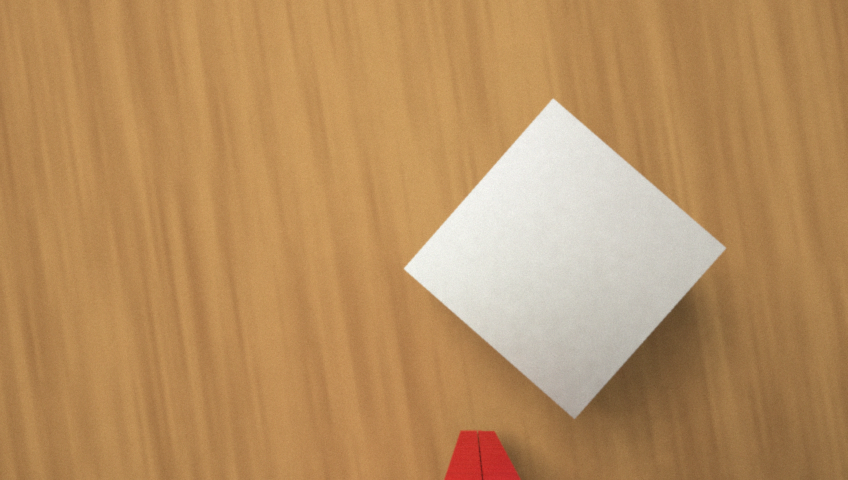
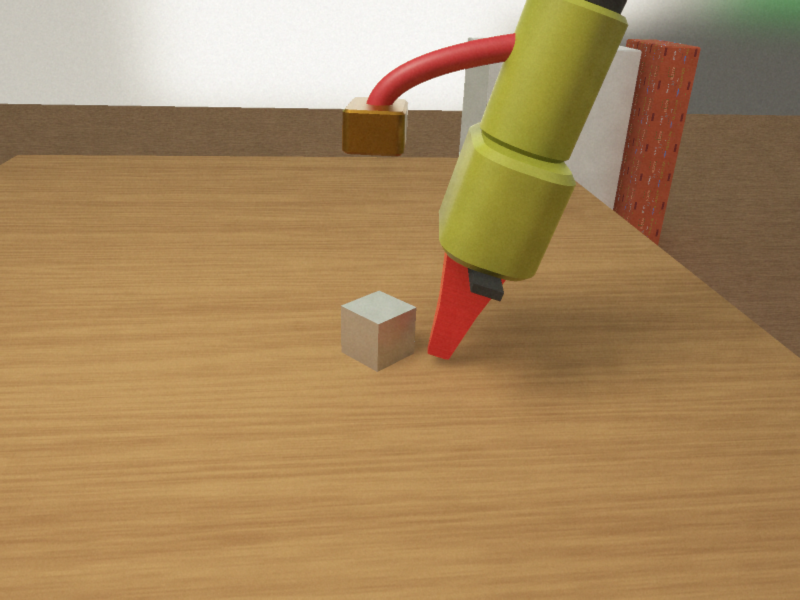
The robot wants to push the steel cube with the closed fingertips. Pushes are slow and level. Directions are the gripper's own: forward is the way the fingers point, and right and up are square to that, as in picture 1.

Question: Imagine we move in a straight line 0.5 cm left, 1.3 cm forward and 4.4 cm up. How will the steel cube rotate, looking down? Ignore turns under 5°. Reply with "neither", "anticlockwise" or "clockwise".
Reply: clockwise

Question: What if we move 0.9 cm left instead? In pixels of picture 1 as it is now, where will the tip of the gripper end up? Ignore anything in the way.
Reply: (432, 460)
